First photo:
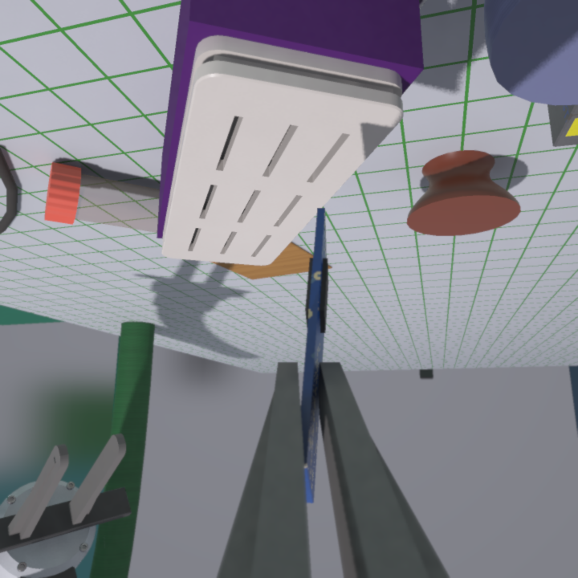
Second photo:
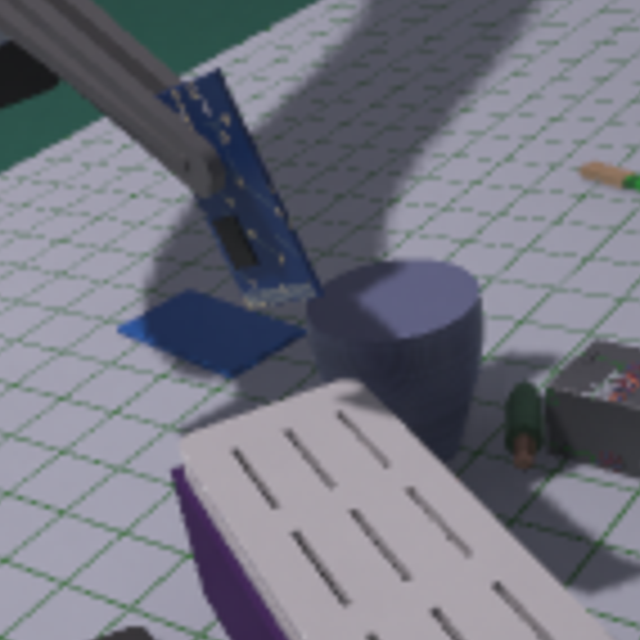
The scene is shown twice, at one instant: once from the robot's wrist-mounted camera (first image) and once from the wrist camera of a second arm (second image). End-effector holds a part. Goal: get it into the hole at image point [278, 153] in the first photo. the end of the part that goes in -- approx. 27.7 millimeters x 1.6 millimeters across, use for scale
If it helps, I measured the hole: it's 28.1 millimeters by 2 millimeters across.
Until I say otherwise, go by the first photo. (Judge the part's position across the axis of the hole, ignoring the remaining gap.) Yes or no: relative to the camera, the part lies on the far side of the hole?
No

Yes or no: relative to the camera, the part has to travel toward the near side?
No

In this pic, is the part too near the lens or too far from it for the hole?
Too near

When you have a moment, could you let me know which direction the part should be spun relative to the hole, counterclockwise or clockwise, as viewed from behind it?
Clockwise

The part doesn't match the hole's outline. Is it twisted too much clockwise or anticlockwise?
anticlockwise

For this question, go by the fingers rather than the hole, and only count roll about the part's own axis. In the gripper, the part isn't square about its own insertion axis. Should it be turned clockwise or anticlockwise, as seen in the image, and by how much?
clockwise, 4.4°

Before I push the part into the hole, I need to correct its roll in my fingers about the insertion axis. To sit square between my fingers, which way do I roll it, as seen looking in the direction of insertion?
Clockwise

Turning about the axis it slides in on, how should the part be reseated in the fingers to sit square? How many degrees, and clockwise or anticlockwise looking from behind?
4.4 degrees clockwise

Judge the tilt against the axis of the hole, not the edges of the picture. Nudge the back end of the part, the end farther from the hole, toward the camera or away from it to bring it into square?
Away from it

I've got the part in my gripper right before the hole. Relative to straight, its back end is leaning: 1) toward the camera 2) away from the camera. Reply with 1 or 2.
1

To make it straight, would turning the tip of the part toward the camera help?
Yes

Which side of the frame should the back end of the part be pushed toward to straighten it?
Right

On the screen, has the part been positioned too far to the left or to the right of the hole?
It has been positioned too far to the right.
